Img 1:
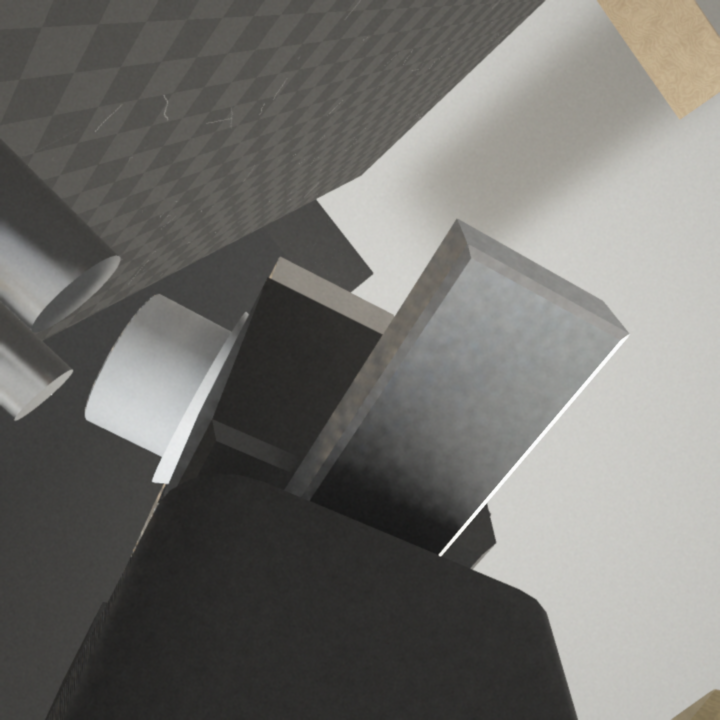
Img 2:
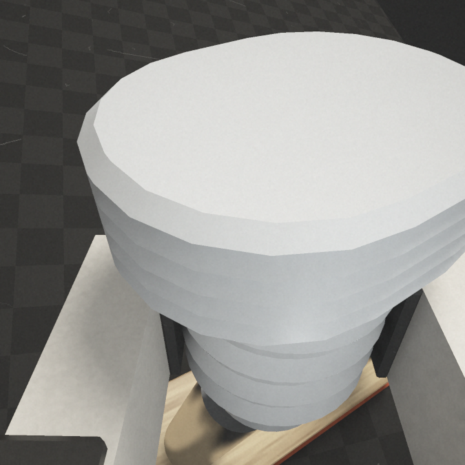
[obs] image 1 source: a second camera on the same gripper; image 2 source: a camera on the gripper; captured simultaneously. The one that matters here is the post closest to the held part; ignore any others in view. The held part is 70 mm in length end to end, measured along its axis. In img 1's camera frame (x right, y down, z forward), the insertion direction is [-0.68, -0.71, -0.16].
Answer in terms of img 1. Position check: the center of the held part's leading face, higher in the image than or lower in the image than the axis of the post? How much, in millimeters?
2.3 mm lower
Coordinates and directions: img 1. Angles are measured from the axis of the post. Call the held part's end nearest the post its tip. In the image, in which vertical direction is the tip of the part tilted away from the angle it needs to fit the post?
Down
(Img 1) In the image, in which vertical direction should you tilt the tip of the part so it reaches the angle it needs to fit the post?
Up
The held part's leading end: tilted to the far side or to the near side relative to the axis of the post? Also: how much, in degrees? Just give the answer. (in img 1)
5° to the far side
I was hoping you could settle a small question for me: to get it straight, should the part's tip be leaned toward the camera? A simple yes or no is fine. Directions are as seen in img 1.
Yes
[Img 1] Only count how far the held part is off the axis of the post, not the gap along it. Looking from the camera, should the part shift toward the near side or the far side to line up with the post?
Near side
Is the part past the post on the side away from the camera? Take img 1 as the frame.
Yes
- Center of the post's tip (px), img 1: [77, 294]
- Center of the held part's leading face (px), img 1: [124, 356]
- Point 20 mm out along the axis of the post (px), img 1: [154, 368]
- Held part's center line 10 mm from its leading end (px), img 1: [171, 379]
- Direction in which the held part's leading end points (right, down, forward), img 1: [-0.87, -0.47, -0.14]
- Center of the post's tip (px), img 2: [239, 389]
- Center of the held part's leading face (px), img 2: [269, 371]
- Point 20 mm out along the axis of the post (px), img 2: [265, 361]
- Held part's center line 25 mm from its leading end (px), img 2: [276, 310]
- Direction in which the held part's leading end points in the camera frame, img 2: [0.00, 0.72, 0.69]
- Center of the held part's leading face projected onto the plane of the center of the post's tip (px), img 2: [250, 390]
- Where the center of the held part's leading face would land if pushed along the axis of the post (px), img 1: [69, 303]
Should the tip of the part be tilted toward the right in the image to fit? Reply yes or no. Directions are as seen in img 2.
no
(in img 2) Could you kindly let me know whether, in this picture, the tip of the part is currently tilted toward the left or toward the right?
The tip is tilted toward the right.
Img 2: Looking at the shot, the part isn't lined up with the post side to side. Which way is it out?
Right
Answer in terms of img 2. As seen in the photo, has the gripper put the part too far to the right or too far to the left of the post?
It has put it too far to the right.
